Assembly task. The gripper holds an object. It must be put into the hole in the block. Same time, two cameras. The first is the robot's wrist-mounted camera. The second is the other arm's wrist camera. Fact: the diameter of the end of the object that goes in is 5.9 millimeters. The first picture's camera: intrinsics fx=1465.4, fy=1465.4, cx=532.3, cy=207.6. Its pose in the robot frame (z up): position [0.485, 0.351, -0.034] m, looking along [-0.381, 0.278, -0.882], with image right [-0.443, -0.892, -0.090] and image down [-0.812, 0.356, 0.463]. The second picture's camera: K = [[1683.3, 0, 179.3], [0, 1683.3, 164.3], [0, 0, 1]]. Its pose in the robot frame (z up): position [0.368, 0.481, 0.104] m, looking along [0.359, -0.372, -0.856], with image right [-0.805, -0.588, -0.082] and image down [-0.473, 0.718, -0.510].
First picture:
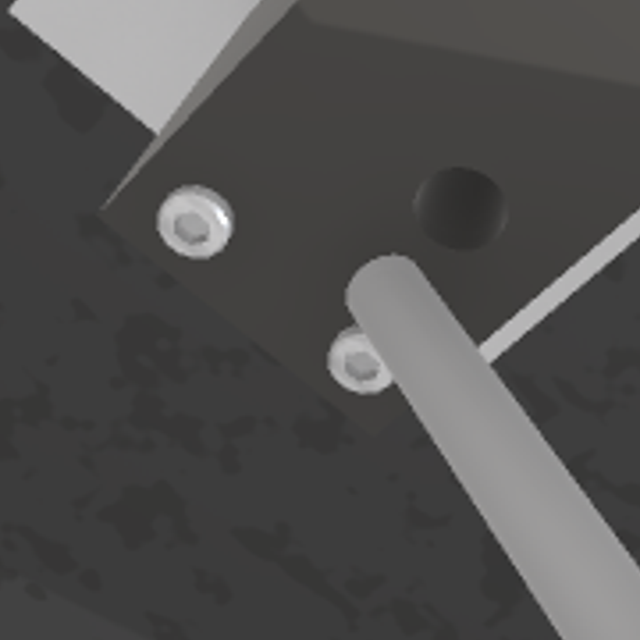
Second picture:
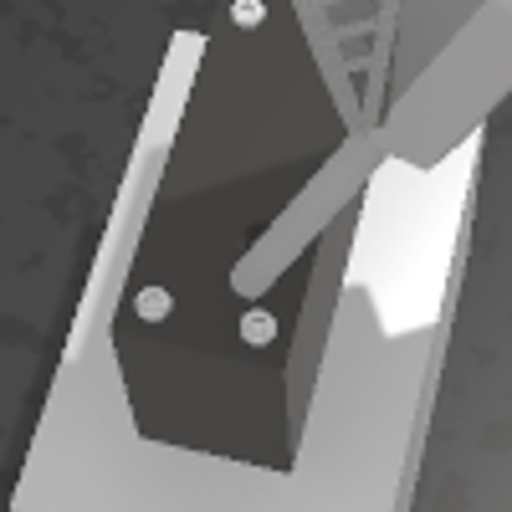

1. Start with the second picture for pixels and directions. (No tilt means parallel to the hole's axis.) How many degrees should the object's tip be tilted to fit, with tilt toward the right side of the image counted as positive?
31.9°

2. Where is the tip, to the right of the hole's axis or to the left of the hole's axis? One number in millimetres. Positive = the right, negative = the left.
-2.7

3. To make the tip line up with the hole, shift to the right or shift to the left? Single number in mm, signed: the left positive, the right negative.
-2.7

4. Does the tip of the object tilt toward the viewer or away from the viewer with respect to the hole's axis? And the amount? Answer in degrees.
Toward, 7.8°

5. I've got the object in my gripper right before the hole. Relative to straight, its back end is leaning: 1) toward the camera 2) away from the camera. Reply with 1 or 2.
2

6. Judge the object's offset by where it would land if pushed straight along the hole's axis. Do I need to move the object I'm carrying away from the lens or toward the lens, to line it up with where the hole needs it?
I need to move it away from the lens.

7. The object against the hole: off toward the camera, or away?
toward the camera
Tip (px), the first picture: (383, 288)
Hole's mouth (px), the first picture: (460, 209)
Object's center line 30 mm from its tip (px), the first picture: (577, 569)
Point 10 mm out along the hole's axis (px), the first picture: (440, 279)
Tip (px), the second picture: (247, 282)
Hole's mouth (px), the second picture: (261, 241)
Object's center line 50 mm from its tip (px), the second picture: (427, 80)
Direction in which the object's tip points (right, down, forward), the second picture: [-0.45, 0.58, 0.68]
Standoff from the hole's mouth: 1.7 mm
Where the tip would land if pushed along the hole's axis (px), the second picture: (247, 287)
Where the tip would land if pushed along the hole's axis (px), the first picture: (388, 276)

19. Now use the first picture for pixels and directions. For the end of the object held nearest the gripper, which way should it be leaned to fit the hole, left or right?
left

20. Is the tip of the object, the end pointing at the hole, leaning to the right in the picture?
No
